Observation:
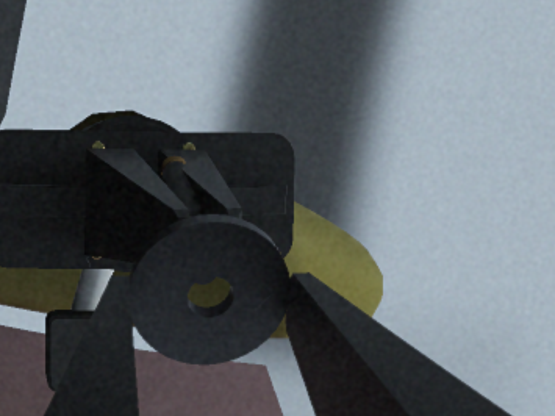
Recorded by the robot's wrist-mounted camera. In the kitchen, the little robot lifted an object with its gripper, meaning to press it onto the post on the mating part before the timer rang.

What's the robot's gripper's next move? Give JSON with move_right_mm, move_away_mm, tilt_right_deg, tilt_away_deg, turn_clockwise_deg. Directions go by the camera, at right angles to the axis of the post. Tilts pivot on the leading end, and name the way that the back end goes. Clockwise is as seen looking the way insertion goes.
{"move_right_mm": 0.0, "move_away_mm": 0.0, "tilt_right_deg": 0, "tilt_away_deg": 0, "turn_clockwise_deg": 0}
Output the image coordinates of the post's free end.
x=203, y=272
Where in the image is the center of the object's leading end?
x=207, y=287
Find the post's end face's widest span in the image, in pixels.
28
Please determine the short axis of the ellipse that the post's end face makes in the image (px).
25
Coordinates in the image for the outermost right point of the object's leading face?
x=284, y=264
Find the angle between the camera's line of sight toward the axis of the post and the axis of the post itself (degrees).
27
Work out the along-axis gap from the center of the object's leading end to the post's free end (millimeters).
7.5
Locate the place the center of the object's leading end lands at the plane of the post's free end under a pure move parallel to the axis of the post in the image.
x=203, y=272
